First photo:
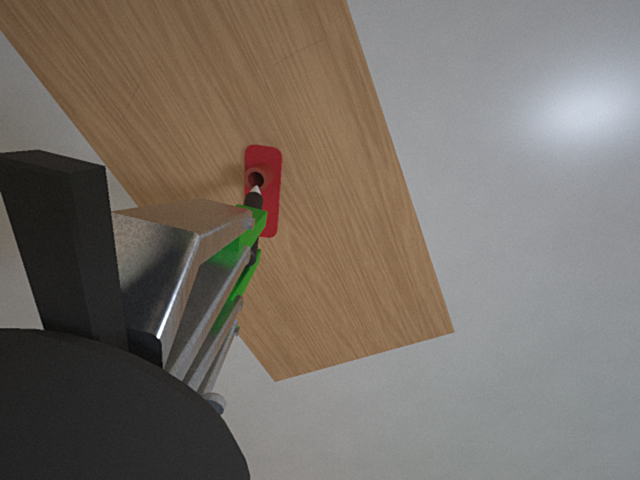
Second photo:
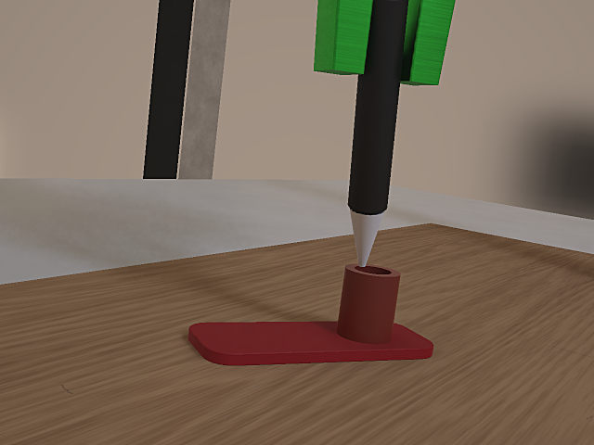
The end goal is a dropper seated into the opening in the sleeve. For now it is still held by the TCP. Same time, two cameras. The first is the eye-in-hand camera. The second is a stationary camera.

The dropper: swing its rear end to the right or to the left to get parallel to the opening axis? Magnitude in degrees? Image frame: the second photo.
right, 2°
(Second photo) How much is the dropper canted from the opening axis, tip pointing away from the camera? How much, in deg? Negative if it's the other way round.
15
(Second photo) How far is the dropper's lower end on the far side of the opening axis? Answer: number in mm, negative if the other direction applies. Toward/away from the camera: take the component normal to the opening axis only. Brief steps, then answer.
The second photo: tip at (362, 265), opening at (372, 270)
The first photo: tip at (256, 187), opening at (255, 179)
Let g be the gap along the axis, d the offset away from the second photo's camera, and s the offset to the right in the second photo
s ≈ -3.7 mm
In the second photo it looks 0.9 mm out along the axis: 0.98 g + 0.19 d = 0.9
In the first photo it looks 4.4 mm across the axis (down is positive): -0.96 d - 0.29 s = 4.4
Solving: g = 1.6 mm, d = -3.5 mm
So: -3.5
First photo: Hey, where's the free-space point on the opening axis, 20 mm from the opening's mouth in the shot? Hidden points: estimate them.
(247, 185)
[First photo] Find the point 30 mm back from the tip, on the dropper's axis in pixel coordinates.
(252, 206)
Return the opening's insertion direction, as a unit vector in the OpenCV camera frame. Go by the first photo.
[0.05, -0.42, 0.90]
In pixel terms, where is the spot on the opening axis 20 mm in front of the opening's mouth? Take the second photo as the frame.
(381, 210)
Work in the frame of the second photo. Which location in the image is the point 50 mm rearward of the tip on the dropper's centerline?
(375, 115)
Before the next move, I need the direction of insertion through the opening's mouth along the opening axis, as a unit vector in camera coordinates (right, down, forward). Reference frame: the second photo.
[-0.12, 0.98, 0.14]
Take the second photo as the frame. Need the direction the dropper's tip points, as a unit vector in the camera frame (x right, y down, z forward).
[-0.05, 0.92, 0.38]
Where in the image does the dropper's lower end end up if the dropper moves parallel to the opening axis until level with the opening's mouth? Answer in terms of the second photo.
(361, 270)
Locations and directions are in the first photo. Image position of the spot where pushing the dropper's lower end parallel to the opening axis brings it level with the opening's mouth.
(257, 186)
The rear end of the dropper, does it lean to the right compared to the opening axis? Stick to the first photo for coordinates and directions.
yes
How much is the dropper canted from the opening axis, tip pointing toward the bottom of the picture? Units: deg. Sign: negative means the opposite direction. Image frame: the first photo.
-11
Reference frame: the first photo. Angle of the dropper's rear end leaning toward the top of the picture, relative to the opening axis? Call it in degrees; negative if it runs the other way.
-11
